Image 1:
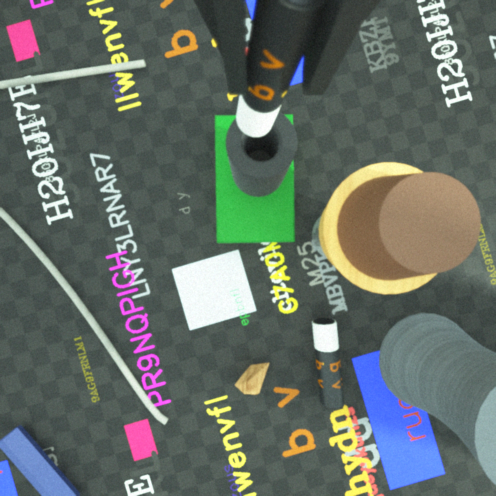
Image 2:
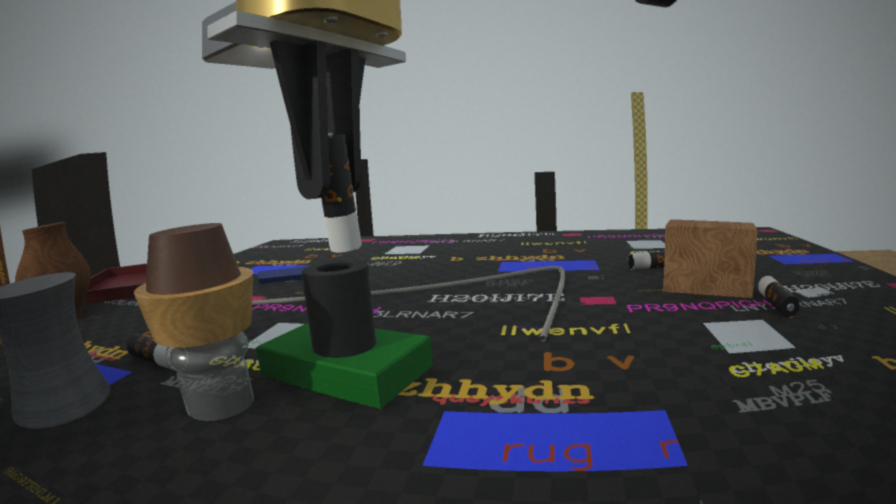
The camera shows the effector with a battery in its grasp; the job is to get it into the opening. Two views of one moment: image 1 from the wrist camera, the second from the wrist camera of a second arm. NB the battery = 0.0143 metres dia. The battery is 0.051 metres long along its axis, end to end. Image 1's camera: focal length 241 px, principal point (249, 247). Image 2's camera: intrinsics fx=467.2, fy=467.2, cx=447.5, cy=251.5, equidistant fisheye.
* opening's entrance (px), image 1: (261, 142)
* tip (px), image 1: (254, 119)
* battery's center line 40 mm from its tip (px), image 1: (284, 21)
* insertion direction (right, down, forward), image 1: [0.00, 0.00, 1.00]
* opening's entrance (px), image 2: (334, 267)
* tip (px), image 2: (346, 247)
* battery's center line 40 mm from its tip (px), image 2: (331, 159)
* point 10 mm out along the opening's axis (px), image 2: (332, 245)
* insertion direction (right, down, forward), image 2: [0.06, 0.98, 0.19]
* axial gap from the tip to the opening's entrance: 8.5 mm
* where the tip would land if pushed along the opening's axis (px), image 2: (348, 266)
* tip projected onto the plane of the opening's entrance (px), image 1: (254, 129)
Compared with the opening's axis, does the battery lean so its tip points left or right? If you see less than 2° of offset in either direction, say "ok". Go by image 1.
left
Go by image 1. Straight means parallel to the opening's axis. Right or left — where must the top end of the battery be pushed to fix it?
It must be pushed to the left.
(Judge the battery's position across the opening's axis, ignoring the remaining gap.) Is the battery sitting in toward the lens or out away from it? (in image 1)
out
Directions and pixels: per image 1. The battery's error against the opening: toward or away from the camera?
Away
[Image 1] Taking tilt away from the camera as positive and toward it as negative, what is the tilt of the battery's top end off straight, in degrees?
+2.3°
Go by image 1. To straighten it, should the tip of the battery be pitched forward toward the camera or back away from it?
The tip should be pitched back away from the camera.
